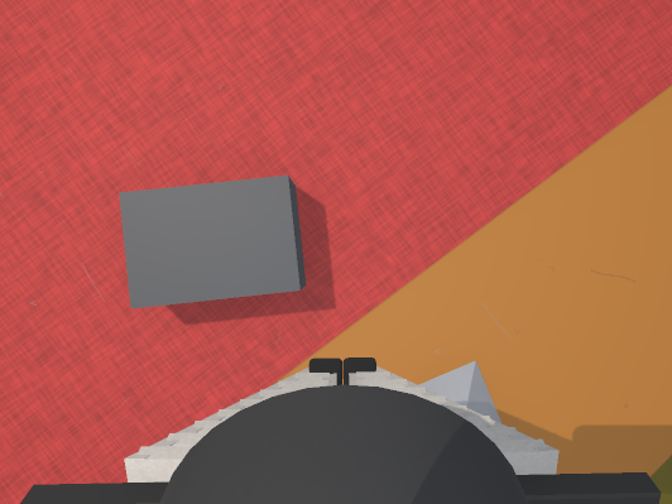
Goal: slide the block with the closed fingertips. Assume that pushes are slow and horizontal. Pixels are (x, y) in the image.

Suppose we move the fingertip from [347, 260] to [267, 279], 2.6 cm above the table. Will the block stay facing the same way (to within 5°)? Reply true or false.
false
